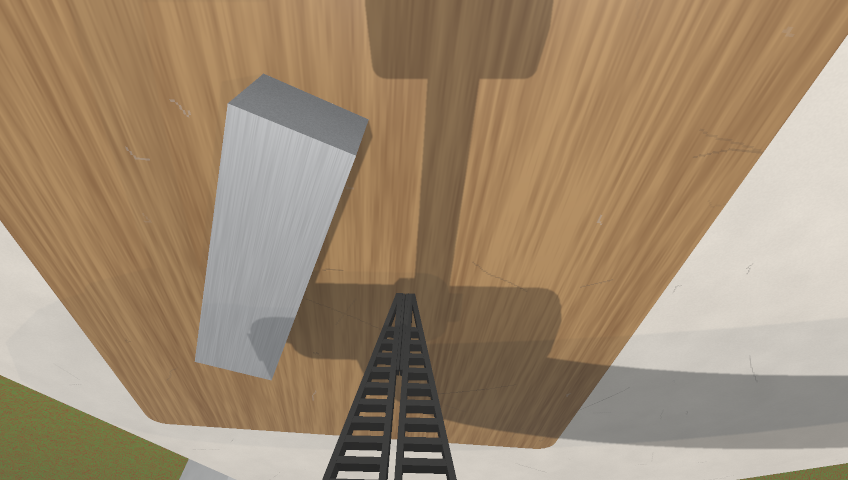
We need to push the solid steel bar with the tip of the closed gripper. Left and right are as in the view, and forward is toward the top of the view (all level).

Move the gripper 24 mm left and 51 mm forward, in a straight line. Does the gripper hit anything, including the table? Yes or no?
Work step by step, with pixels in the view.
Path of the gripper's tip: (405, 296) to (328, 189)
Height above the table: 12 mm to 12 mm
After 43 mm, a finger hits the solid steel bar at (323, 238).
Answer: Yes

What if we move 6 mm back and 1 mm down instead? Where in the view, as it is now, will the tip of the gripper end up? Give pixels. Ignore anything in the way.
(406, 306)
